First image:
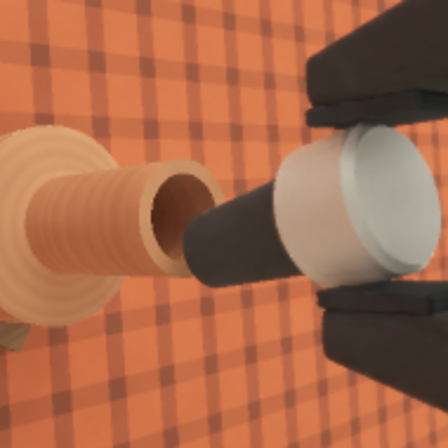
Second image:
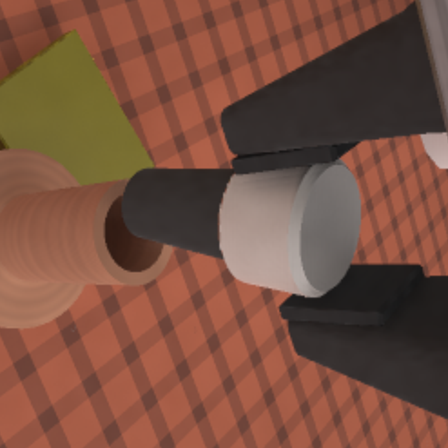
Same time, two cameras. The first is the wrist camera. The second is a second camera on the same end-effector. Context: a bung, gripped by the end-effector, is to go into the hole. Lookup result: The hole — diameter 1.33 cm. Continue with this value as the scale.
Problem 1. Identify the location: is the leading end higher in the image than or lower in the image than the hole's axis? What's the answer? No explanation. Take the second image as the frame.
Higher
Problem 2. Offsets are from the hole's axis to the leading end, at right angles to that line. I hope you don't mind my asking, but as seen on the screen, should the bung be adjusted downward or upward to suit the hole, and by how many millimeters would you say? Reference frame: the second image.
Downward, 4.4 mm
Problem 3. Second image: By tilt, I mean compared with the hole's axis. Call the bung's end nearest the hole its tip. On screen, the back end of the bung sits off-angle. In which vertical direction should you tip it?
Up
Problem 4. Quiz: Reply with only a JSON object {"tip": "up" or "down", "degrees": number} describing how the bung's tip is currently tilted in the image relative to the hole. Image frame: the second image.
{"tip": "up", "degrees": 10}
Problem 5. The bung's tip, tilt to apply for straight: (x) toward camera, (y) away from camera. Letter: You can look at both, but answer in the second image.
y
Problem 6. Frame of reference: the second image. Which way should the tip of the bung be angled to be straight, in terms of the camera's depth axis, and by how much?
Away from the camera, 5°
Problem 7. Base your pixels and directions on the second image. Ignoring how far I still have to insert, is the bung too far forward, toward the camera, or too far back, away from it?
It's too far forward.
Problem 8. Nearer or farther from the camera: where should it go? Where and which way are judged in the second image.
farther
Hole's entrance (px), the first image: (185, 218)
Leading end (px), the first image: (212, 250)
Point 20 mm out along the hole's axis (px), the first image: (292, 211)
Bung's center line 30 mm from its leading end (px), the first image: (391, 196)
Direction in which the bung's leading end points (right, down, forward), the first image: [-0.62, 0.24, 0.75]
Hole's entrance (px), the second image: (135, 231)
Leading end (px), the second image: (146, 203)
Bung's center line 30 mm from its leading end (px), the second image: (324, 227)
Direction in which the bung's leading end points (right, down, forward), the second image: [-0.71, -0.13, 0.69]
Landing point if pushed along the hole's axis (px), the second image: (125, 205)
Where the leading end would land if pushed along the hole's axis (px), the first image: (188, 250)
